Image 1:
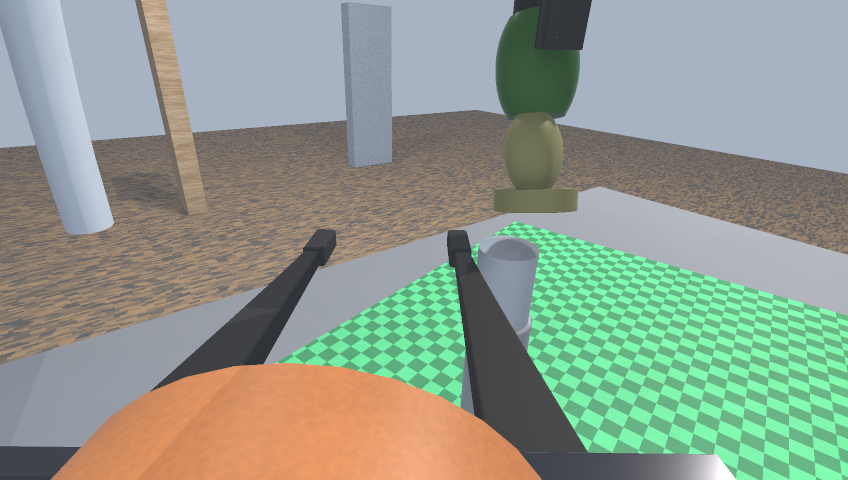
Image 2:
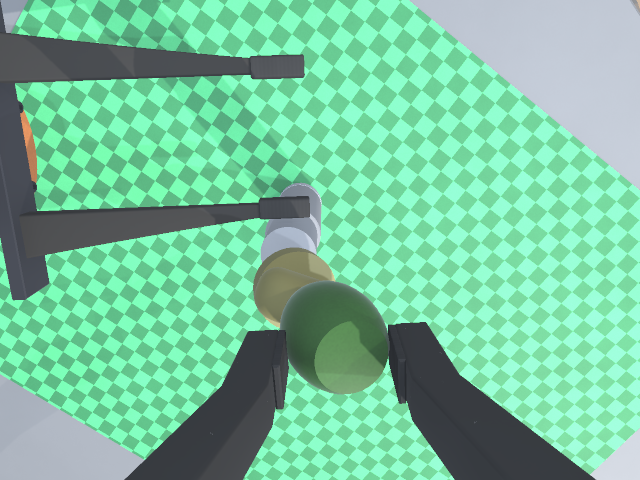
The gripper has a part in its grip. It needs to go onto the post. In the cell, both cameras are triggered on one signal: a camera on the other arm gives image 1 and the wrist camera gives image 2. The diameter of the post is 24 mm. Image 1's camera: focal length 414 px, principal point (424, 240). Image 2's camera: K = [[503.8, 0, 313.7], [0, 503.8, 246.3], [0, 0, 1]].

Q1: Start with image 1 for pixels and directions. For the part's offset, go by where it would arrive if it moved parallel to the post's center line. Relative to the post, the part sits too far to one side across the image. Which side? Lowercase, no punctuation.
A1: right
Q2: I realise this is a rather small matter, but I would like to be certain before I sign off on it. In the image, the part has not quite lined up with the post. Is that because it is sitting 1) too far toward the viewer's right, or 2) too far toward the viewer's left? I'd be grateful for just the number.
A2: 1
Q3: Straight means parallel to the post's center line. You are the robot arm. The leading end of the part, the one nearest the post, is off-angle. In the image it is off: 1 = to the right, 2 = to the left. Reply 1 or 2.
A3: 1
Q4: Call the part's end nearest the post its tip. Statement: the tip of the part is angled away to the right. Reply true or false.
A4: true
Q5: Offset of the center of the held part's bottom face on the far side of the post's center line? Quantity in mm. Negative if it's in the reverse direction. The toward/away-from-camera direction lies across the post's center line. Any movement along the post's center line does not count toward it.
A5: 4.2
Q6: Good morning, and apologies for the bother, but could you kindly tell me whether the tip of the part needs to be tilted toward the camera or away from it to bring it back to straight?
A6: Away
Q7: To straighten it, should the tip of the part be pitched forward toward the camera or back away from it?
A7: The tip should be pitched back away from the camera.
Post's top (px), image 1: (508, 247)
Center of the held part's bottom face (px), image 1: (534, 210)
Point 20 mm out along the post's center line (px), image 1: (514, 200)
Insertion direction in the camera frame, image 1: [-0.03, 0.91, 0.42]
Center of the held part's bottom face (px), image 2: (292, 285)
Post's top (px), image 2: (288, 254)
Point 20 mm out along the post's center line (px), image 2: (284, 269)
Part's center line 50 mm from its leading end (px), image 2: (329, 330)
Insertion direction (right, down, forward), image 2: [0.02, -0.27, 0.96]
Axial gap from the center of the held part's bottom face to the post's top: 15.4 mm
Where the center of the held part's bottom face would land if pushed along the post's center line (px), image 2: (294, 273)
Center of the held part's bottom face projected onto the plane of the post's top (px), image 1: (529, 245)
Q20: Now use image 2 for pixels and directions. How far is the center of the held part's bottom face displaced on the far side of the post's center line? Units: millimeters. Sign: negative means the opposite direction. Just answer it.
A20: 7.9
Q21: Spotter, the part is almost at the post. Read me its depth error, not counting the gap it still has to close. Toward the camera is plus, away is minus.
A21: -7.9 mm
